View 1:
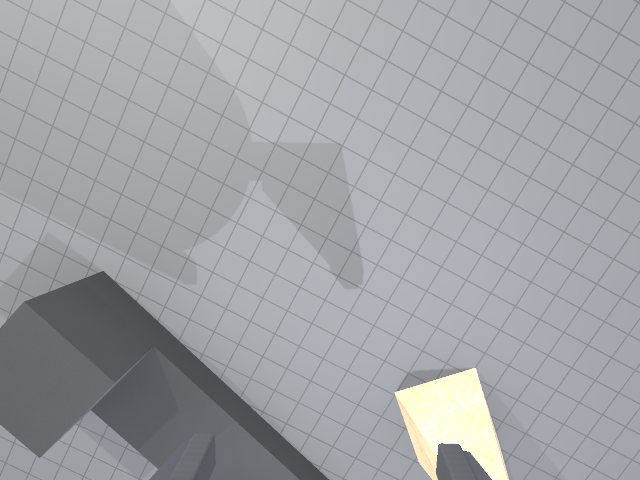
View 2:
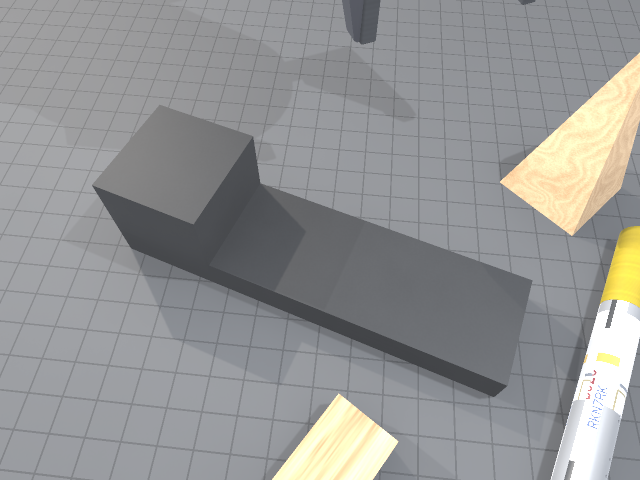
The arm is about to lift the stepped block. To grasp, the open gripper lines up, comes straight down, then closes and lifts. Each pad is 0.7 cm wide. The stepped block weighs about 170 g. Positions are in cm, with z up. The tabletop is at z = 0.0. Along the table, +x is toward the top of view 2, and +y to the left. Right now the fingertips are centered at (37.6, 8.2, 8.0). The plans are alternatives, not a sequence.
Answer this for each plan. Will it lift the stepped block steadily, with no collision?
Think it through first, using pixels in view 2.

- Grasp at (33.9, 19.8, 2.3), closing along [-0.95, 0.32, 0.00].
Open fingertips: (123, 244) and (191, 137)
Their height above the table: 2.3 cm
Way in: clear.
The fingers overlap it by 2.4 cm from their tips.
Width at the pads: 4.6 cm
Once gripped, the pads press on it head-on.
Weight: about 170 g
Center of mass: (276, 237), 5.5 cm horizontally from the middle of where it's gripped
The pads can hold that.
Answer: Yes.

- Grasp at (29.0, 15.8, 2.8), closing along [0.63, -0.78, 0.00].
Open fingertips: (171, 331) and (306, 239)
Their height above the table: 2.8 cm
Way in: clear.
Between the pads: nothing. They close 1.2 cm short of it.
Answer: No.

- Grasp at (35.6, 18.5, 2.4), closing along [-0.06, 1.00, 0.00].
Open fingertips: (126, 157) and (263, 152)
Their height above the table: 2.4 cm
Way in: clear.
The fingers overlap it by 2.3 cm from their tips.
They meet a corner or a slope.
That's too steep for friction to hold.
Answer: No.

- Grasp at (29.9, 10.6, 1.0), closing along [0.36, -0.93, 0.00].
Open fingertips: (304, 307) and (438, 260)
Their height above the table: 1.0 cm
Way in: a finger hits the stepped block at (298, 291).
Answer: No.

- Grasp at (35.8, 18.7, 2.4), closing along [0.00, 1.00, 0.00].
Open fingertips: (123, 152) and (258, 152)
Their height above the table: 2.4 cm
Way in: clear.
The fingers overlap it by 2.3 cm from their tips.
They meet a corner or a slope.
That's too steep for friction to hold.
Answer: No.

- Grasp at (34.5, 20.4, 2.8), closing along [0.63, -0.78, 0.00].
Open fingertips: (79, 202) and (206, 133)
Their height above the table: 2.8 cm
Way in: clear.
The fingers overlap it by 1.8 cm from their tips.
They meet a corner or a slope.
That's too steep for friction to hold.
Answer: No.
